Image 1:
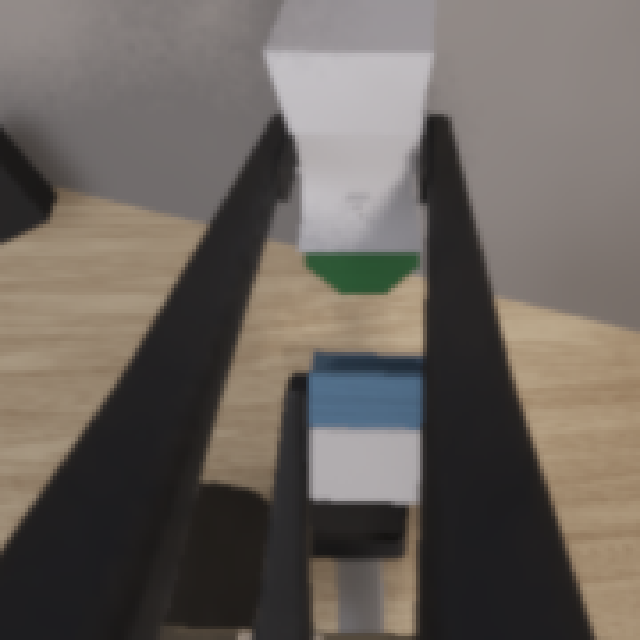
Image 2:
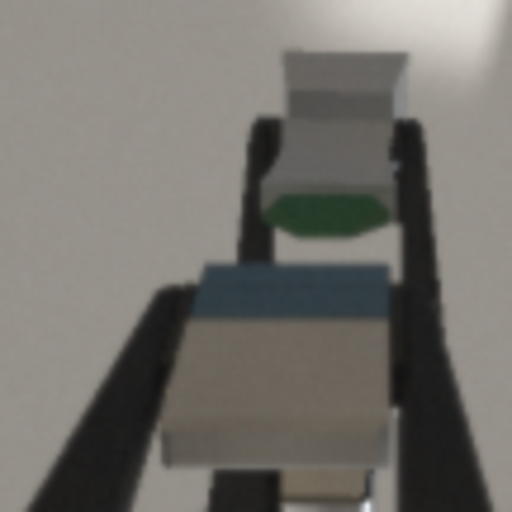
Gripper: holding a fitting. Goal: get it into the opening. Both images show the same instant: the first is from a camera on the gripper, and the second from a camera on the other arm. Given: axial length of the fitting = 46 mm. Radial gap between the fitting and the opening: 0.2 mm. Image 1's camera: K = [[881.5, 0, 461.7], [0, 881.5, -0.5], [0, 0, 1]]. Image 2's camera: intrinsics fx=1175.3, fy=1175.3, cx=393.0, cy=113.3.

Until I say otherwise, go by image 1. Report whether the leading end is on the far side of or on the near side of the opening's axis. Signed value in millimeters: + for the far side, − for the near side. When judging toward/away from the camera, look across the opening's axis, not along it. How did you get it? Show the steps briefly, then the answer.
Leading end at (363, 292), opening at (375, 364)
Gap along the axis ≈ 17.1 mm
Pushed straight in, it lands at (362, 379)
Its miss has a component of 14.8 px to the near side
Scale that way ≈ 4.79 px/mm
Offset = 14.8 / 4.79 = 3.1 mm
Answer: -3.1

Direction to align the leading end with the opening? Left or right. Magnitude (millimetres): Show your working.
Leading end at (363, 292), opening at (375, 364)
Gap along the axis ≈ 17.1 mm
Pushed straight in, it lands at (362, 379)
Its miss has a component of 12.5 px left
Scale that way ≈ 6.27 px/mm
Offset = 12.5 / 6.27 = 2.0 mm
Answer: 2.0 mm right
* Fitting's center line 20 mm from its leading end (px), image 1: (360, 182)
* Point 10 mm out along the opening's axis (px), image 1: (376, 315)
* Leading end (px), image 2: (322, 235)
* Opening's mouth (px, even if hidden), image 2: (298, 283)
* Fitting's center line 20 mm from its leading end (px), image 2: (334, 171)
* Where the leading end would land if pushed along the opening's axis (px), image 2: (314, 308)
